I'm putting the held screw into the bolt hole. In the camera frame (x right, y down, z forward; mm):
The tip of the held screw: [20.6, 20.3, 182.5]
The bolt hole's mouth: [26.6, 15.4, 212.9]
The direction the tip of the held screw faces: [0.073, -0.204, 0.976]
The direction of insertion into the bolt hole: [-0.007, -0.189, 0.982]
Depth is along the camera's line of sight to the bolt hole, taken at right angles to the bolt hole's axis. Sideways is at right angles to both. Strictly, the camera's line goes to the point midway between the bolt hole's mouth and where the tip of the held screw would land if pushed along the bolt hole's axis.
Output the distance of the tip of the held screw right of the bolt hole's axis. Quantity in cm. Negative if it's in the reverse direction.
-0.53
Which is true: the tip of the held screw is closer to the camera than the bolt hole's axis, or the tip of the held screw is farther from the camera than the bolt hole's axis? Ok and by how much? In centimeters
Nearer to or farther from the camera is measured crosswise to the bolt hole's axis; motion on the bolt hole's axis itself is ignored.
closer, 0.35 cm
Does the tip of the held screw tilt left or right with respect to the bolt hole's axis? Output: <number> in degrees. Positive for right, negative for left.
5
